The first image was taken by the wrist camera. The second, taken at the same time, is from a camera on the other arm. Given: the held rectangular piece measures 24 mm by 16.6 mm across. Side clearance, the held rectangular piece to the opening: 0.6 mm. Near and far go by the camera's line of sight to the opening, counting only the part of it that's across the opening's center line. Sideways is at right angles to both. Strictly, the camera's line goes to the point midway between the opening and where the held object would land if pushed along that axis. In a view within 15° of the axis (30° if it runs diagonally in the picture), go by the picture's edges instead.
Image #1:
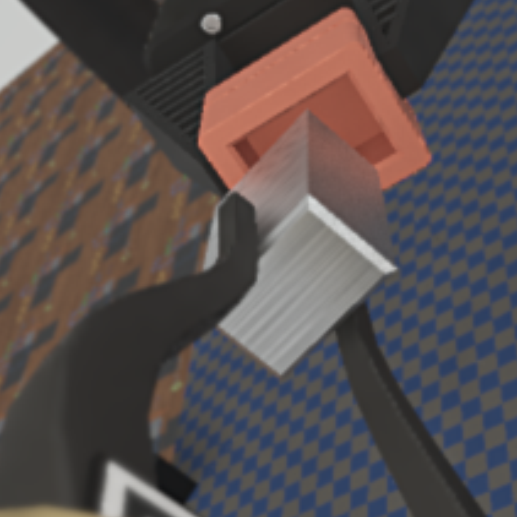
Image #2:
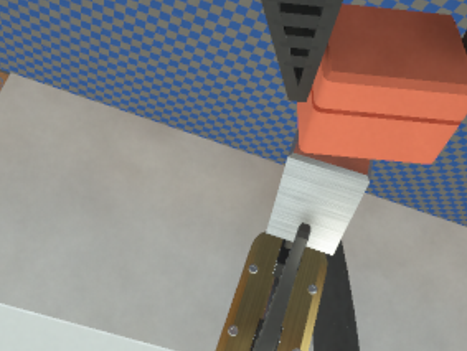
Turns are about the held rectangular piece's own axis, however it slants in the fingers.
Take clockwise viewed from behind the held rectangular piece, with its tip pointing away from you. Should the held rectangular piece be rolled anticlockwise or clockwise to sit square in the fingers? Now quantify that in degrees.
anticlockwise, 0.1°
